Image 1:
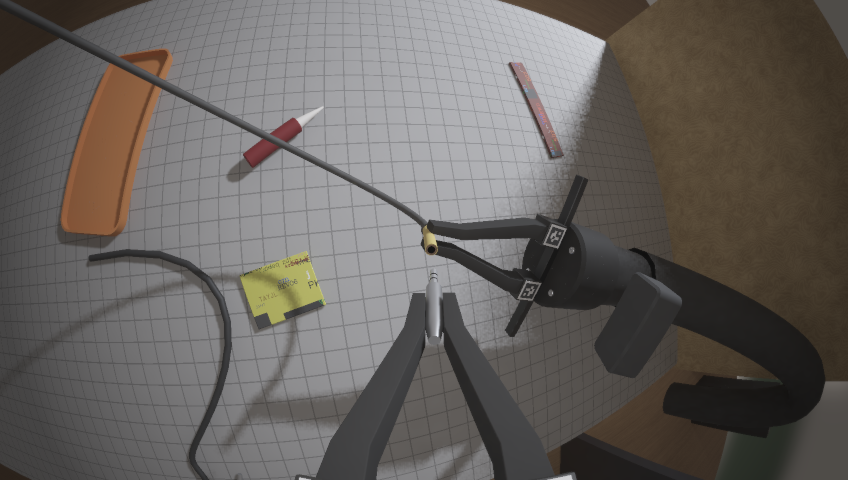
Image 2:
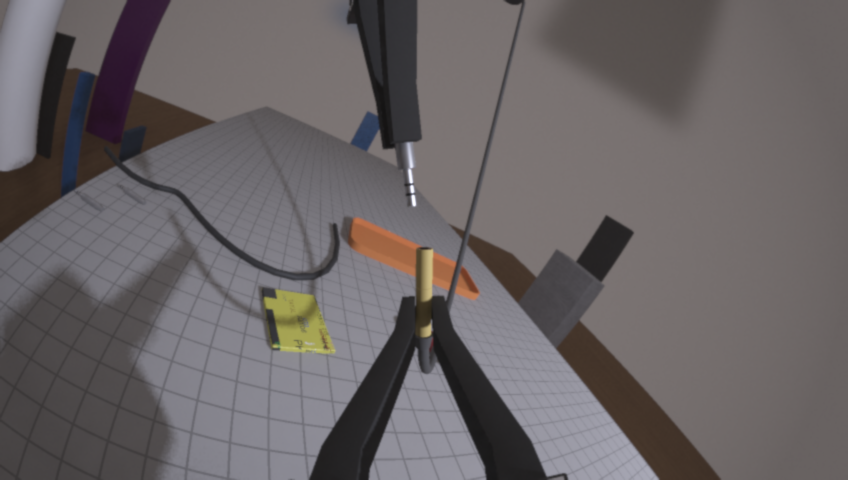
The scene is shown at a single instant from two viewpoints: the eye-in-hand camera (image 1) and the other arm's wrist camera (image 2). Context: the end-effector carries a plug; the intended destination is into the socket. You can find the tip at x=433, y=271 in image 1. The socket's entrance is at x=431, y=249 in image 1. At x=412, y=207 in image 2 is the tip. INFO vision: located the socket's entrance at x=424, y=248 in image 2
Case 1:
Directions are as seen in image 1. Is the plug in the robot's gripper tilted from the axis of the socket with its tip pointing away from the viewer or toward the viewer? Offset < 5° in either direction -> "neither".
Toward
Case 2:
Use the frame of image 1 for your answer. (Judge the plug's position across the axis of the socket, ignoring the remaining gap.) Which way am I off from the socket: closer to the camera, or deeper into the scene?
Deeper into the scene.
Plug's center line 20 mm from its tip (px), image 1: x=433, y=296
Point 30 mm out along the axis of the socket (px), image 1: x=435, y=274
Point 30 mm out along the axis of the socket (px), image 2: x=425, y=167
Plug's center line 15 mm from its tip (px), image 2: x=406, y=166
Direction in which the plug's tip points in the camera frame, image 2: [0.13, 0.98, 0.16]
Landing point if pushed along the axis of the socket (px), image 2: x=411, y=249
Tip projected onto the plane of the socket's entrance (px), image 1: x=431, y=259
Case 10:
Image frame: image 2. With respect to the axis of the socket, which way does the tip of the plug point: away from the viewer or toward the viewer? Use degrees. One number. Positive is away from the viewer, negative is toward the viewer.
-1
